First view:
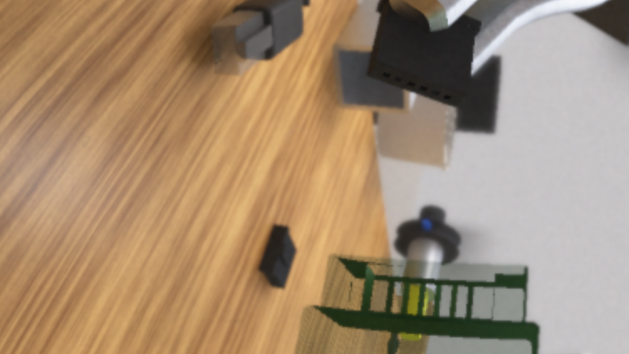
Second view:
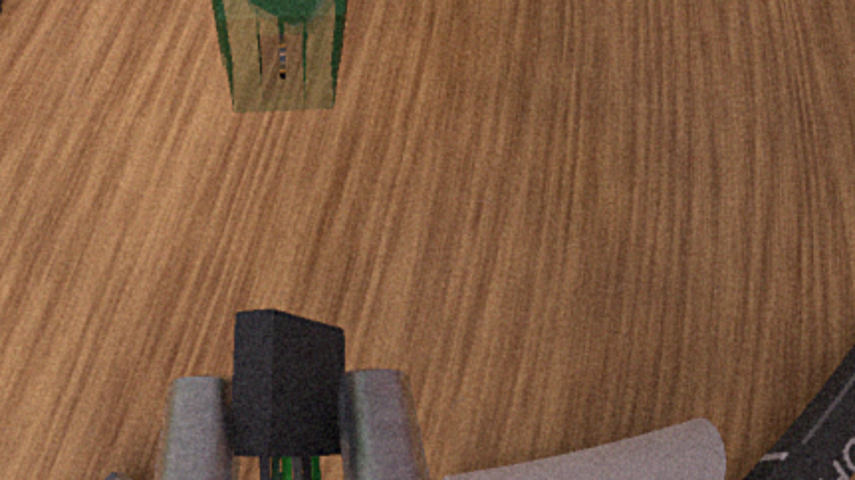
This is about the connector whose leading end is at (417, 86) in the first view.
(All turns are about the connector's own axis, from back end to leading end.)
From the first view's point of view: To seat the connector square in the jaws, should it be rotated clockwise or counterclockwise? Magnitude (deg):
31 deg counterclockwise
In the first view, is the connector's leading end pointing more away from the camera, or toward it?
toward
